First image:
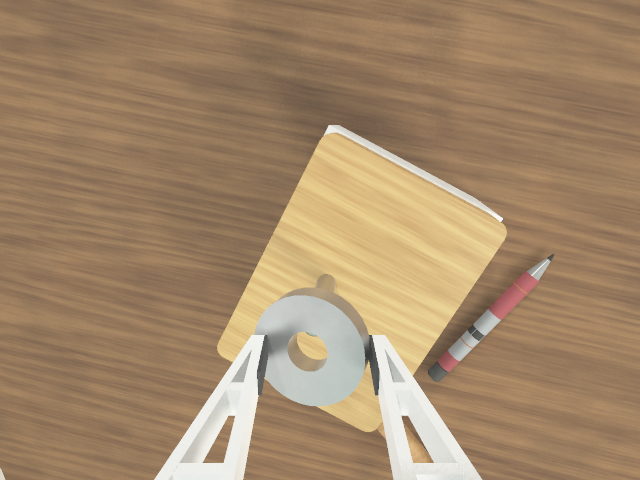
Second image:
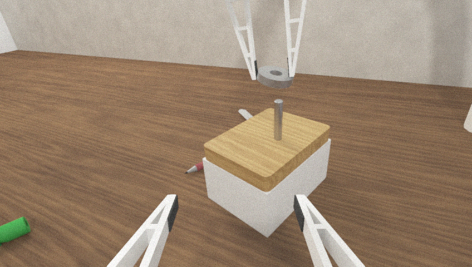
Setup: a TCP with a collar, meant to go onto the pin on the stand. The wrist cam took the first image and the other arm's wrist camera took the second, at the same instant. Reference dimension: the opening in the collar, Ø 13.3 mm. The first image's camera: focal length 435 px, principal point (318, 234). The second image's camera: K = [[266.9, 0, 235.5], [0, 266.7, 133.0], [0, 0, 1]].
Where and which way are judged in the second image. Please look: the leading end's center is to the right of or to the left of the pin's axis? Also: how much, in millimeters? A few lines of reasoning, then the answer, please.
Leading end at (274, 80), pin at (278, 100)
Gap along the axis ≈ 25.2 mm
Pushed straight on, it lands at (274, 103)
Its miss has a component of 4.5 px left
Scale that way ≈ 0.93 px/mm
Offset = 4.5 / 0.93 = 4.8 mm
So: 4.8 mm left
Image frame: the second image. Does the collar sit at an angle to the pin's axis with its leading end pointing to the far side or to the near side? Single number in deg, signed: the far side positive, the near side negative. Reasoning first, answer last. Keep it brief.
If it were straight, the collar would be seen about 71° from end-on
It's seen about 67° from end-on
Its rear end leans 71 - 67 = 4° to the near side, so its leading end points to the far side
So: 4
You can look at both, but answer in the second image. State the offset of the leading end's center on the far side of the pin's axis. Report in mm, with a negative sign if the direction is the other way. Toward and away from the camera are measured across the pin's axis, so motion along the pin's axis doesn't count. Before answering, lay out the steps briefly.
The second image: leading end at (274, 80), pin at (278, 100)
The first image: leading end at (315, 340), pin at (314, 326)
Let g be the gap along the axis, d the offset away from the second image's camera, and s the offset to the right in the second image
s ≈ -4.8 mm
In the second image it looks 20.5 mm out along the axis: 0.92 g + 0.39 d = 20.5
In the first image it looks 4.2 mm out along the axis: 0.46 g + 0.82 d + 0.35 s = 4.2
Solving: g = 25.2 mm, d = -7.0 mm
So: -7.0
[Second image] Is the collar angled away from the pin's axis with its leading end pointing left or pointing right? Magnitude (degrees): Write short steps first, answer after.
Leading end at (274, 80)
10 mm back along its center line: (276, 71)
If it were straight, that would be at (274, 71)
The difference has a component of 1.8 px right
At about 1.0 px/mm, that's 1.8 / 1.0 = 1.8 mm
Its rear end leans asin(1.8 / 10) = 10° that way, so its leading end points left
So: 10 degrees left
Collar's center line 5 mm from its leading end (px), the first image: (310, 347)
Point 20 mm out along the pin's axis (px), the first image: (306, 352)
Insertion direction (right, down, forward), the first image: [0.12, -0.25, 0.96]
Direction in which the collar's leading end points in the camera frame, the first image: [0.31, -0.18, 0.93]
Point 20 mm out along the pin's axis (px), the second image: (279, 83)
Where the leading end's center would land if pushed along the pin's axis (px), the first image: (323, 309)
